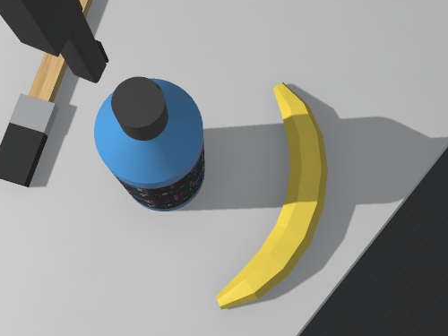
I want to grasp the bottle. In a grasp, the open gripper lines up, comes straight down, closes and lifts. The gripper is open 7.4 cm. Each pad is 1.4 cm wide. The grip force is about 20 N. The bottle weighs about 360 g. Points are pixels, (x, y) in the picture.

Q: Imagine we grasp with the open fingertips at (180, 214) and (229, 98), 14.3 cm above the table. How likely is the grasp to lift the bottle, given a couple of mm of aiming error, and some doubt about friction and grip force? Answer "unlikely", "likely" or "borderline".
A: unlikely
